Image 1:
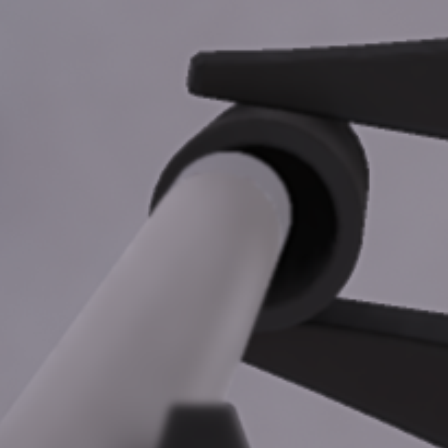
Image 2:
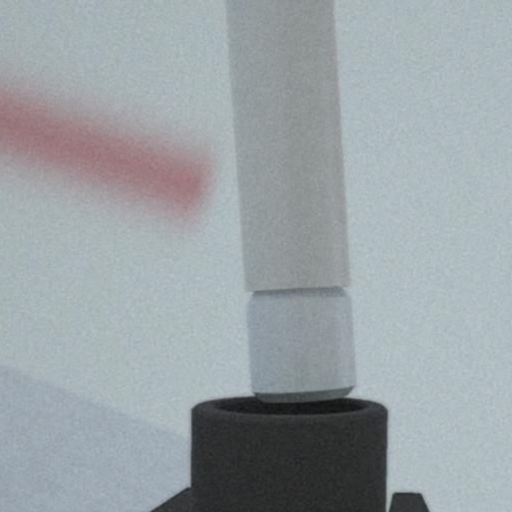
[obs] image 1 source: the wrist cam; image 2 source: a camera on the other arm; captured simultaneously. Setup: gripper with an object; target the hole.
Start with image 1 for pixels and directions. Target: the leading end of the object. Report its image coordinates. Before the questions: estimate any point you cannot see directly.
(229, 210)

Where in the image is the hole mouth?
(255, 226)

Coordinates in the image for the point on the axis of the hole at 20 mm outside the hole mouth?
(237, 260)

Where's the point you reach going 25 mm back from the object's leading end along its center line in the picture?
(193, 278)

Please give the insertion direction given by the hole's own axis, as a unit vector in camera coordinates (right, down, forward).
[-0.01, -0.07, 1.00]

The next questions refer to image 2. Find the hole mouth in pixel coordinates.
(291, 405)

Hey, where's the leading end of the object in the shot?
(305, 397)

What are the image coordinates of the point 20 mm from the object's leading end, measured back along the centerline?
(291, 185)

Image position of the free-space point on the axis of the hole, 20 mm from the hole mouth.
(293, 186)

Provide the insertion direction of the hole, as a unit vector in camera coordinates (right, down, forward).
[-0.02, 1.00, 0.07]

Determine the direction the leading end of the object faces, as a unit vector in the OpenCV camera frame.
[0.05, 1.00, 0.07]

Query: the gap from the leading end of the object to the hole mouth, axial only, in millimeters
0

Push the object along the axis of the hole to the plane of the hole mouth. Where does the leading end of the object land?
(305, 402)

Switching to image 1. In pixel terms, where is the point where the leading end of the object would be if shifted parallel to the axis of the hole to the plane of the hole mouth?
(230, 210)

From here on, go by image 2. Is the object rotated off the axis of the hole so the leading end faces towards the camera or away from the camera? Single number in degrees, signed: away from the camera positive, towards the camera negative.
-1

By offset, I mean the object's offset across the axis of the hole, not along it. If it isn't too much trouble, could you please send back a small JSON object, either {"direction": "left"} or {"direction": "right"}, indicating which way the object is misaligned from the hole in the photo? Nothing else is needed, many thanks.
{"direction": "right"}

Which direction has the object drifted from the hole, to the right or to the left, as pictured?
It has drifted to the right.

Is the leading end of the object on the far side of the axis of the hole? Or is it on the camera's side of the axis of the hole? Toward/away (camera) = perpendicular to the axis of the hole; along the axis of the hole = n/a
Far side

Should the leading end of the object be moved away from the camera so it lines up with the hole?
No

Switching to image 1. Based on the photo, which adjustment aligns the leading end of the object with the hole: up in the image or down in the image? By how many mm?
1 mm down

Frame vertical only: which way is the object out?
Toward the top
